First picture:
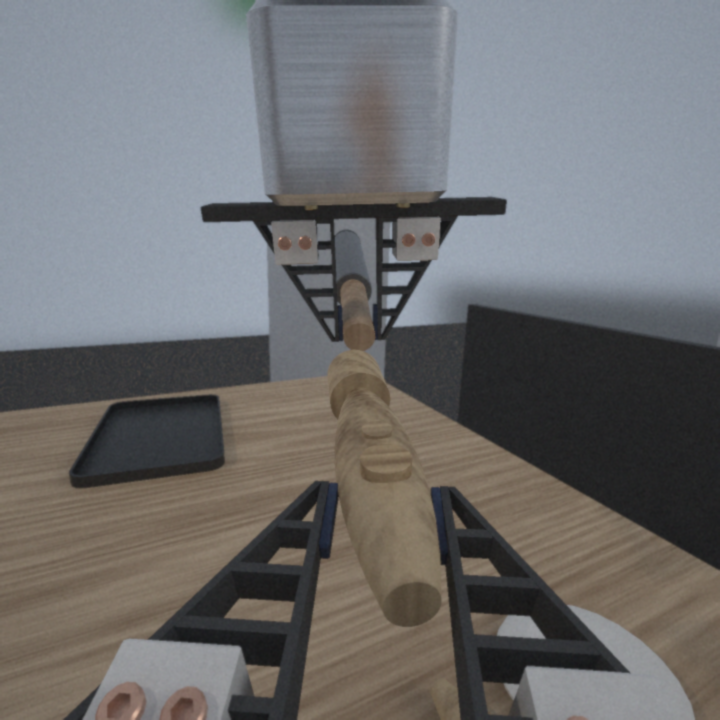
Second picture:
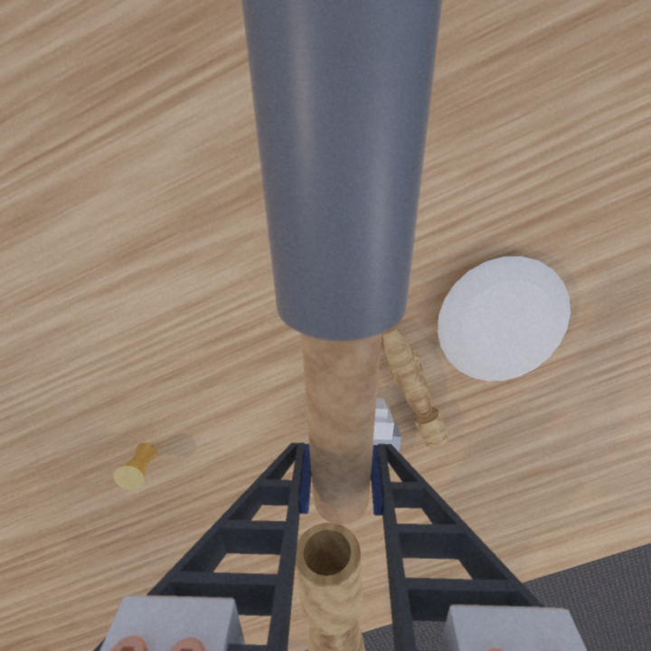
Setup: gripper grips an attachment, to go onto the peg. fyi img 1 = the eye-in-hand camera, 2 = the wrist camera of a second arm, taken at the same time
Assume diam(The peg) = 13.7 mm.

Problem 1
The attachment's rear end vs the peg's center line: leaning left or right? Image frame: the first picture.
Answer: Right

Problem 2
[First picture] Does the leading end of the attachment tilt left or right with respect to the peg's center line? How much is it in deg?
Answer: Left, 4 deg

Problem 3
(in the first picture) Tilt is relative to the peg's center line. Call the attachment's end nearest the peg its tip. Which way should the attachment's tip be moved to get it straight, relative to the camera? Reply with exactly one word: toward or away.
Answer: toward

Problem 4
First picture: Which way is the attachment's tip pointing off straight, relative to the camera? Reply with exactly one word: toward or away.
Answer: away
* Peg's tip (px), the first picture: [359, 337]
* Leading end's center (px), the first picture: [353, 374]
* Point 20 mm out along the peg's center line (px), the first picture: [362, 361]
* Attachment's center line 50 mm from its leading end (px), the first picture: [371, 445]
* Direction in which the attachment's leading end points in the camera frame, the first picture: [-0.11, -0.34, 0.93]
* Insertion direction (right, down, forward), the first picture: [-0.06, -0.50, 0.86]
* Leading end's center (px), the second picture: [327, 551]
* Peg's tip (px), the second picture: [341, 496]
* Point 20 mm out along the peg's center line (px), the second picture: [341, 537]
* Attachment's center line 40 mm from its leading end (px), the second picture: [334, 630]
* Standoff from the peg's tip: 29 mm
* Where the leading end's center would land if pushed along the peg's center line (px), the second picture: [324, 495]
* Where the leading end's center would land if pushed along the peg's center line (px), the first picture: [350, 338]

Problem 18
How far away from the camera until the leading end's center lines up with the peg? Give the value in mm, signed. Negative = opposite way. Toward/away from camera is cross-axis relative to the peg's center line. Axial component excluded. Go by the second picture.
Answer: 0

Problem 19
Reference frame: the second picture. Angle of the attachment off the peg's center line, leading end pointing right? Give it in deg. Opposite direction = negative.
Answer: -2

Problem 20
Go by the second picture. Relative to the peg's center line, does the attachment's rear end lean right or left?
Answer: Right
